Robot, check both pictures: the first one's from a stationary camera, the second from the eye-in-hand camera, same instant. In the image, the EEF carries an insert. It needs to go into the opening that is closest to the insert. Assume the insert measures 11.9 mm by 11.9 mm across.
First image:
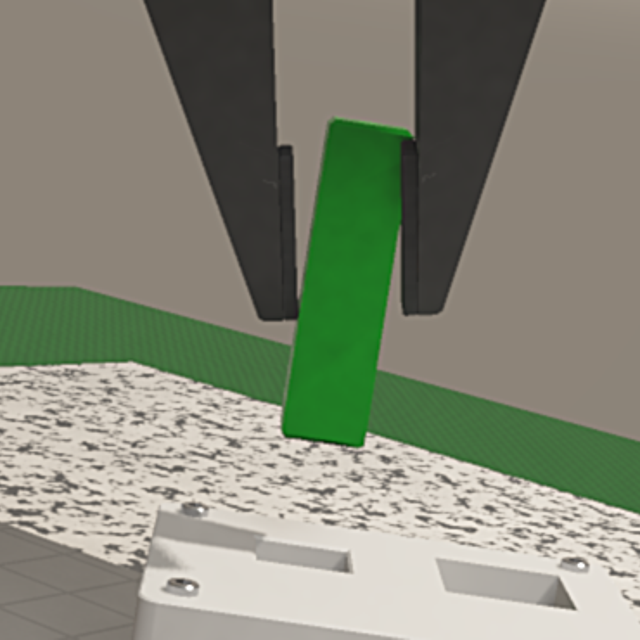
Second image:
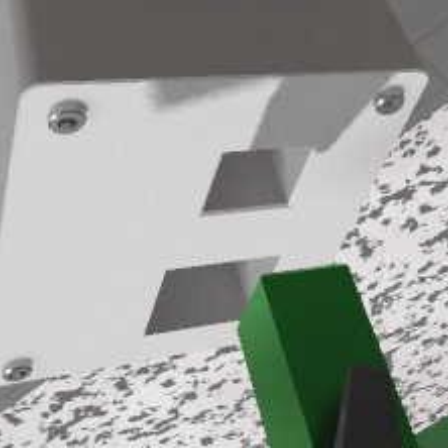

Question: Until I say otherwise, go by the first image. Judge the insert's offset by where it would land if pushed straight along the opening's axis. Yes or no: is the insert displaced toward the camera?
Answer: Yes

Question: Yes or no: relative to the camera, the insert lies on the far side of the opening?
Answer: No

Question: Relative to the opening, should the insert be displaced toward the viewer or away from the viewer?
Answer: Away from the viewer
